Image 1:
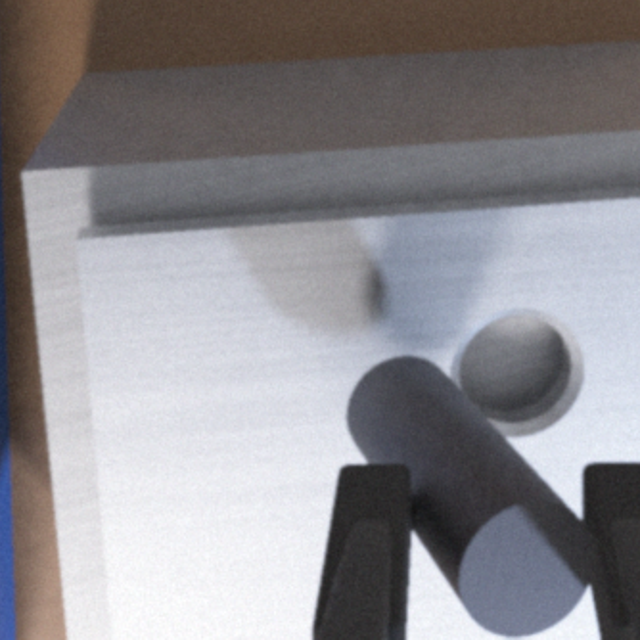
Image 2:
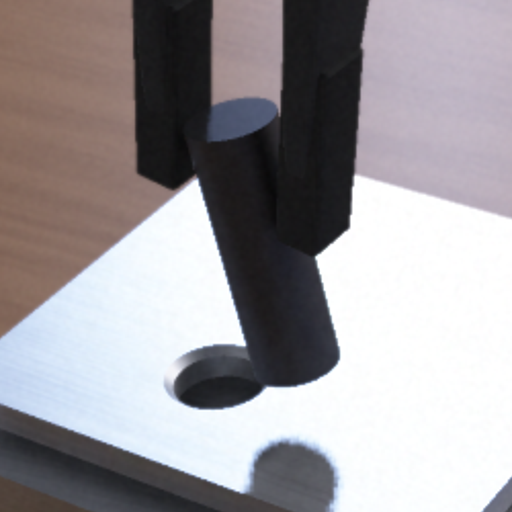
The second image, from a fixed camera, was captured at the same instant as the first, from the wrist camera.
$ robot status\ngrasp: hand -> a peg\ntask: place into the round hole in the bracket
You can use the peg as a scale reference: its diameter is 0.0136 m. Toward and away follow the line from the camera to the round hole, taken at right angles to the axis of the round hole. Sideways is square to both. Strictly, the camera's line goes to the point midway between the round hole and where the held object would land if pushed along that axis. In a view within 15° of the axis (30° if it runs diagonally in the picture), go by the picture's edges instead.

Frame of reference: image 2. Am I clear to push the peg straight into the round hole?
Not yet. Swing the peg's tail end 8° to the right and 7° nearer to the camera, pivoting on its tip. Shift the peg 12.3 mm to the left and 9.7 mm further from the camera. Then guide it straight in.
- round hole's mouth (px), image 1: (517, 373)
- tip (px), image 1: (401, 410)
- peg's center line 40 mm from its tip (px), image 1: (527, 568)
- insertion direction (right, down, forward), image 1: [-0.14, -0.19, 0.97]
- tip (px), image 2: (297, 363)
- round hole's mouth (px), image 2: (218, 376)
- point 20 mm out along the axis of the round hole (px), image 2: (203, 269)
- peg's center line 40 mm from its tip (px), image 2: (230, 120)
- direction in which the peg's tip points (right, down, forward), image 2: [0.19, 0.79, 0.58]
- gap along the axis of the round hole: 7.8 mm
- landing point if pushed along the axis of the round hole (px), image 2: (301, 404)
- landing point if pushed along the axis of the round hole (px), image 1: (394, 385)
